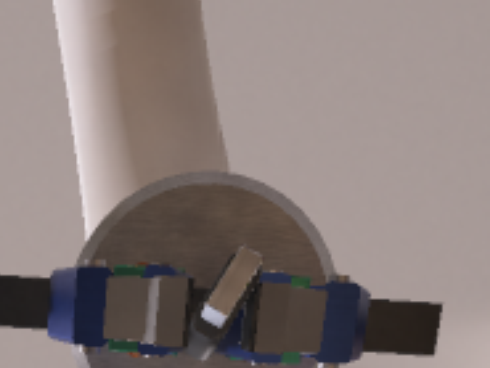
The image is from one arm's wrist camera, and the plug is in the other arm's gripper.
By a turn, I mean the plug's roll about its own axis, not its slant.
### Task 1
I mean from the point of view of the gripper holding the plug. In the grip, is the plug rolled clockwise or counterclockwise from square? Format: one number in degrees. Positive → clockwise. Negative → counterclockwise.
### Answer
-27

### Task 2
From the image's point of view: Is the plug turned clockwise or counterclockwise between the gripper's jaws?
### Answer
clockwise
